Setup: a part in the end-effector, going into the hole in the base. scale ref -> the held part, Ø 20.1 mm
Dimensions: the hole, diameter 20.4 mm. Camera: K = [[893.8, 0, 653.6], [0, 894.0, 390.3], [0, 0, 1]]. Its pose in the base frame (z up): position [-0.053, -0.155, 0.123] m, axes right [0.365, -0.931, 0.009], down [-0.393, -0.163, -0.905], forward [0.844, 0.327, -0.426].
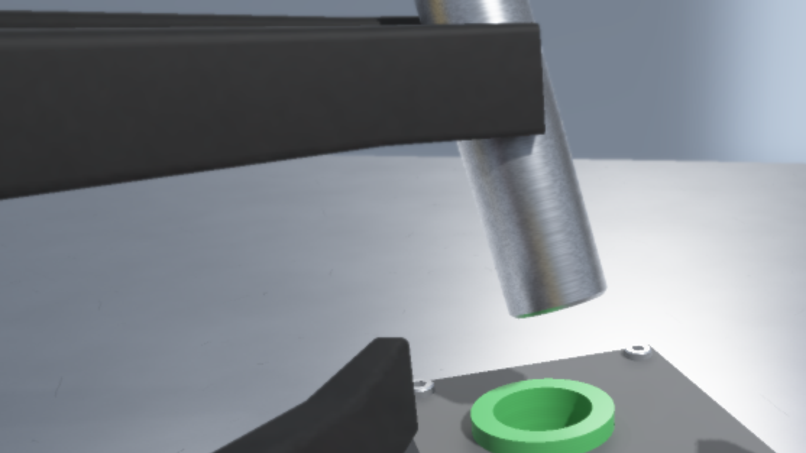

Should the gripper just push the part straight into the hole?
Not yet. Tilt the part's top 14° right and 14° towards the camera, pivoting on its leading end. Move the part 4 mm left and 1 mm towards the camera. Then slide it straight in.
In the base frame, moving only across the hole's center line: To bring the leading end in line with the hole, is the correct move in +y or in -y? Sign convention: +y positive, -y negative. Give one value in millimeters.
3
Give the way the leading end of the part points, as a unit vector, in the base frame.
[-0.09, -0.32, -0.94]
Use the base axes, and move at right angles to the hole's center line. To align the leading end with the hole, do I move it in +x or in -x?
-x
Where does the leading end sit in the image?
(559, 305)
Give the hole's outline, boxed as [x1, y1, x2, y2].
[493, 387, 592, 431]
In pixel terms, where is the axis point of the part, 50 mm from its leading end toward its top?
(484, 44)
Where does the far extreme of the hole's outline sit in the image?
(542, 387)
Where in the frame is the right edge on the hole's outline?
(592, 405)
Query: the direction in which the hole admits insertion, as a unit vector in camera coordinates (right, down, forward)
[-0.01, 0.90, 0.43]
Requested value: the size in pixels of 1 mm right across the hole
4.9
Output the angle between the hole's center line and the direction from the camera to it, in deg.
64°
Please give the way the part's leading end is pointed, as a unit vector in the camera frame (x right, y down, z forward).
[0.25, 0.94, 0.22]
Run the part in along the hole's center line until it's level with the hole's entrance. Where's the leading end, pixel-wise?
(563, 404)
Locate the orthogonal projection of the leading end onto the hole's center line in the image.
(538, 307)
